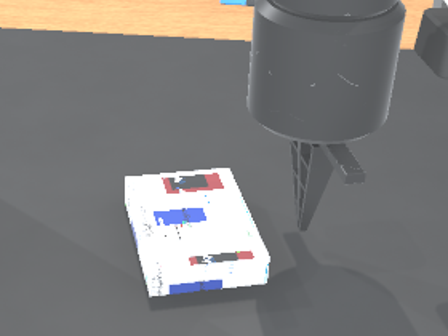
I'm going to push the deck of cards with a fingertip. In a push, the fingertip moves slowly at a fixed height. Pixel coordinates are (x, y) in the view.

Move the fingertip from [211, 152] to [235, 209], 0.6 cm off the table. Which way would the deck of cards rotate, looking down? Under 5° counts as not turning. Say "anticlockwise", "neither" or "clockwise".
clockwise

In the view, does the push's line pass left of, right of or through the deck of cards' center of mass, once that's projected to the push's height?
Right of it

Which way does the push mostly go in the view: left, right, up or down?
down
